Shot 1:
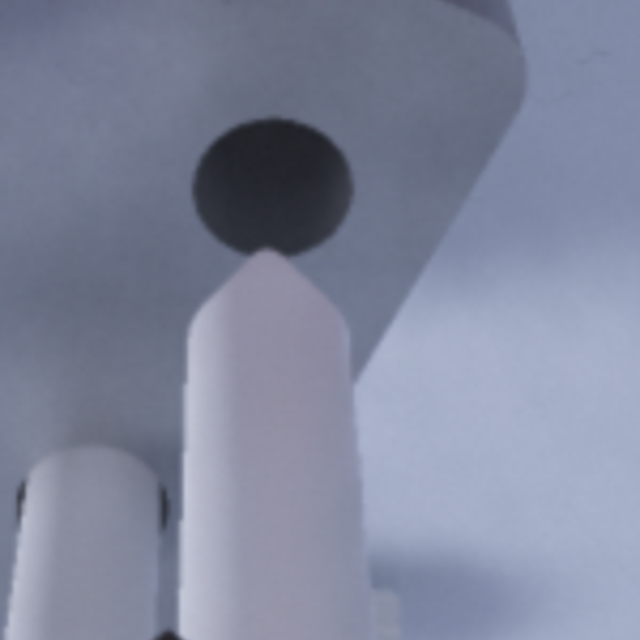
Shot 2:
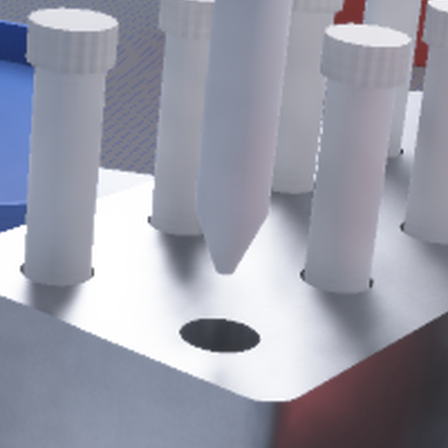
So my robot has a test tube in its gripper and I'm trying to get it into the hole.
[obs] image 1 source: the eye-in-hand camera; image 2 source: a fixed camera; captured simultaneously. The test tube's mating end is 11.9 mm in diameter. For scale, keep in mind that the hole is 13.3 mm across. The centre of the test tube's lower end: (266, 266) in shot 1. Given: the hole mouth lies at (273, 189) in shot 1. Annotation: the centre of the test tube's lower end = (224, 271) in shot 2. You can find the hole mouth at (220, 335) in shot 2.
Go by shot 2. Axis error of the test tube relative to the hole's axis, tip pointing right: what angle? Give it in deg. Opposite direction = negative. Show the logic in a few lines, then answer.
Tip at (224, 271)
30 mm back along its center line: (243, 94)
If it were straight, that would be at (243, 94)
The difference has a component of 0.0 px right
At about 6.45 px/mm, that's 0.0 / 6.45 = 0.0 mm
Its tail end leans asin(0.0 / 30) = 0° that way
=> 0
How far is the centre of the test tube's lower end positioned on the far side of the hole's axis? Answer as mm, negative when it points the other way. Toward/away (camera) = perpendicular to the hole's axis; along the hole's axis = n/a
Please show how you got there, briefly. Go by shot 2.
Shot 2: tip at (224, 271), hole at (220, 335)
Shot 1: tip at (266, 266), hole at (273, 189)
Let g be the gap along the axis, d the offset away from shot 2's camera, and s the offset to the right in shot 2
s ≈ -0.3 mm
In shot 2 it looks 10.3 mm out along the axis: 0.91 g + 0.42 d = 10.3
In shot 1 it looks -0.7 mm across the axis (right is positive): -0.99 d - 0.1 s = -0.7
Solving: g = 11.0 mm, d = 0.7 mm
=> +0.7
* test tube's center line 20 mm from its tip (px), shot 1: (270, 424)
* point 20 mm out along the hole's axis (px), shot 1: (277, 328)
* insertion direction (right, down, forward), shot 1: [-0.03, -0.36, 0.93]
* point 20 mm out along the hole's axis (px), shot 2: (231, 222)
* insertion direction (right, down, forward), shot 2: [-0.09, 0.93, 0.35]
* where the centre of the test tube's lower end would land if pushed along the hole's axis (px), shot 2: (218, 333)
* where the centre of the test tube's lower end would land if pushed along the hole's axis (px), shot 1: (264, 193)
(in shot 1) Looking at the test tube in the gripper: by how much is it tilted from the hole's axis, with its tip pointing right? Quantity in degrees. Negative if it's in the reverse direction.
0
